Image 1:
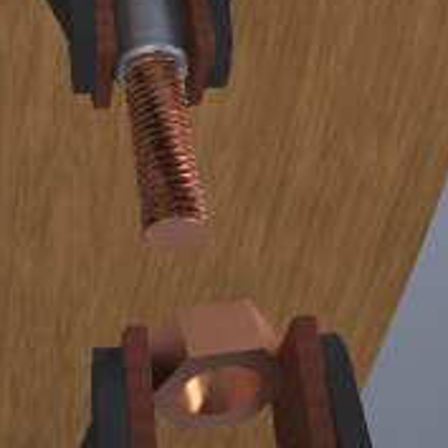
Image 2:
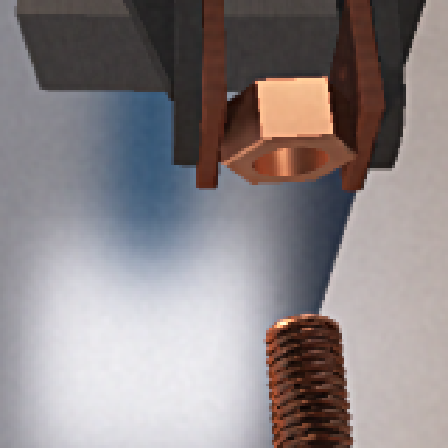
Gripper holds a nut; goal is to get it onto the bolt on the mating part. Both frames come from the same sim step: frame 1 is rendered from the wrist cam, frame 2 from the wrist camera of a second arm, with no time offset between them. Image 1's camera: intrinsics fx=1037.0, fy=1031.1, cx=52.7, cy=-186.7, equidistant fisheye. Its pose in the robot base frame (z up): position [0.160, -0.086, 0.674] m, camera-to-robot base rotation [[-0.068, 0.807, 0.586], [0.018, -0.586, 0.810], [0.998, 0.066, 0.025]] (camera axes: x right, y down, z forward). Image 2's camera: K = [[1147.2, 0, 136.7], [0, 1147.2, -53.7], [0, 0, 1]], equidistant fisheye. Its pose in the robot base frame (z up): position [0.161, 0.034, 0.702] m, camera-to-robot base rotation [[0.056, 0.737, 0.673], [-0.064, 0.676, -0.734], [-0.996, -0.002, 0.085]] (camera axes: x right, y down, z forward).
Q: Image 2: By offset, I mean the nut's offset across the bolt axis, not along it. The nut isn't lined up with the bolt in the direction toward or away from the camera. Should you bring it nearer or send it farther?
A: Farther

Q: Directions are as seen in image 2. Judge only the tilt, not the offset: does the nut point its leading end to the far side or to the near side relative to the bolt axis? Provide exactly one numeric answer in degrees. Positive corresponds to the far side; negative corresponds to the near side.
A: +15

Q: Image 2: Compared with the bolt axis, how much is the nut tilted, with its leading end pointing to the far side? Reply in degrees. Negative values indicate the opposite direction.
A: +15

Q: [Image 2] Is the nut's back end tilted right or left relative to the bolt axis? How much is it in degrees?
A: 0°
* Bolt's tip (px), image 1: (176, 236)
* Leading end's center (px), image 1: (206, 342)
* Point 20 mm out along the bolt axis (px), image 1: (197, 389)
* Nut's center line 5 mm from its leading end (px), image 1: (217, 378)
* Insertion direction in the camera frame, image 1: [-0.05, -0.59, 0.81]
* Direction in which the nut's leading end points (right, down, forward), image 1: [-0.10, -0.36, 0.93]
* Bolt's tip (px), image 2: (302, 331)
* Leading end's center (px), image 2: (290, 162)
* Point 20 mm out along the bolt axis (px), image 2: (287, 175)
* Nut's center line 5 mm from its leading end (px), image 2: (285, 119)
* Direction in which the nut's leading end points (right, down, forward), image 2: [0.05, 0.84, -0.54]
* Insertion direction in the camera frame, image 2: [0.00, 0.67, -0.74]
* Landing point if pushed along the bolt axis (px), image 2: (304, 300)
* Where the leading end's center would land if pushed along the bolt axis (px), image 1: (186, 208)
